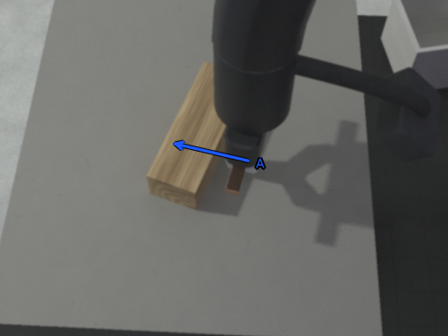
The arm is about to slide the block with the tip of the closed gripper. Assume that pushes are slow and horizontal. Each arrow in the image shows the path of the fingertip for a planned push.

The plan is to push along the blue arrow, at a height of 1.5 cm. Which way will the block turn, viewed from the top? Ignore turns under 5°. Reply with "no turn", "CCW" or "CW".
CW
